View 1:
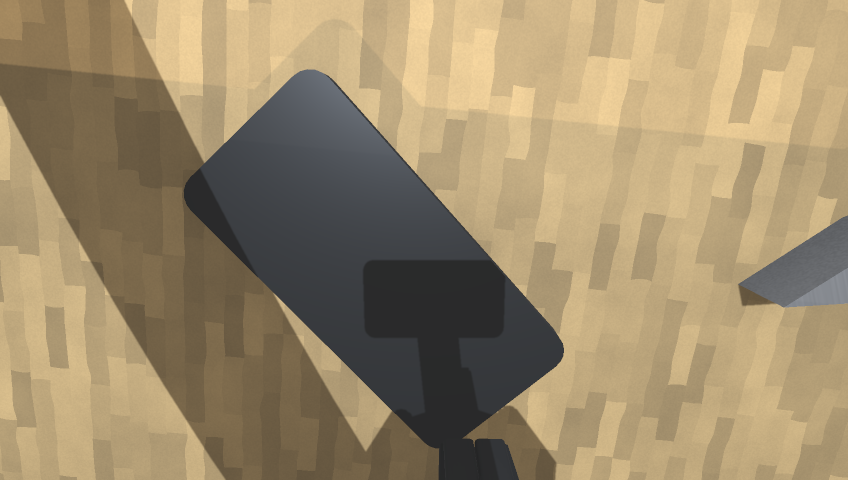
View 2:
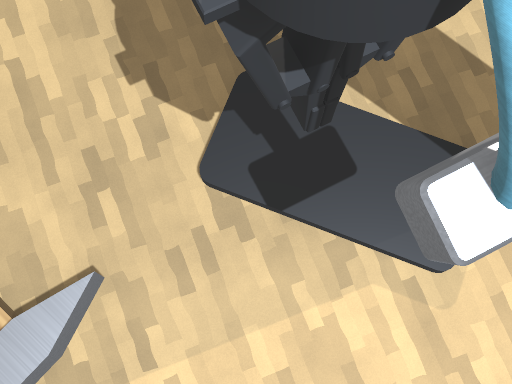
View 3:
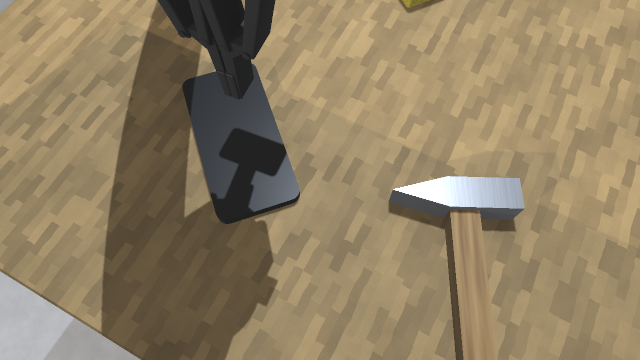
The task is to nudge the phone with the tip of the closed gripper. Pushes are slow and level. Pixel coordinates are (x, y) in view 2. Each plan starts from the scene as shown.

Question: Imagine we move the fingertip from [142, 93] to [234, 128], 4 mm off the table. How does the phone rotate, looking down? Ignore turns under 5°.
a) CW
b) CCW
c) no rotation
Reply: c

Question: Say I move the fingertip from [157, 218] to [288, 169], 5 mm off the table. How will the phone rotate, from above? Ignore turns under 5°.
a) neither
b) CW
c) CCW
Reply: b

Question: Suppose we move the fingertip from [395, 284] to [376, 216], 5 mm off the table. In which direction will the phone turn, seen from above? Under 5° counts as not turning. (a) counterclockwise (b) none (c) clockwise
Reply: a

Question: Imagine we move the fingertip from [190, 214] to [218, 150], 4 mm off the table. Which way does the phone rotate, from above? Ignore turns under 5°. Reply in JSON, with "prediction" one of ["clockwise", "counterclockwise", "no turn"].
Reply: {"prediction": "clockwise"}

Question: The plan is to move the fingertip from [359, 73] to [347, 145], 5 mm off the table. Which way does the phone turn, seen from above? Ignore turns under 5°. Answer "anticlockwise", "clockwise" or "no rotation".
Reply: no rotation
